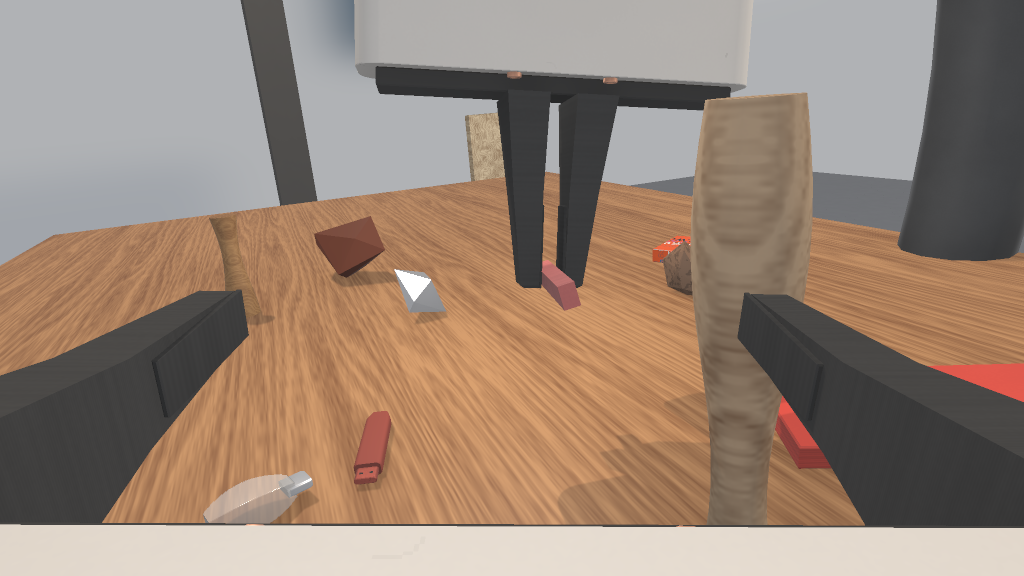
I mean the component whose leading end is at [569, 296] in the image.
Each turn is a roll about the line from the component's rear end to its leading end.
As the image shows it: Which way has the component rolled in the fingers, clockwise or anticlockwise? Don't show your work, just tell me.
anticlockwise

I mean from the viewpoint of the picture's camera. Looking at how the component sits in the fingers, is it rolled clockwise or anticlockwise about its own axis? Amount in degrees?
19.2° anticlockwise
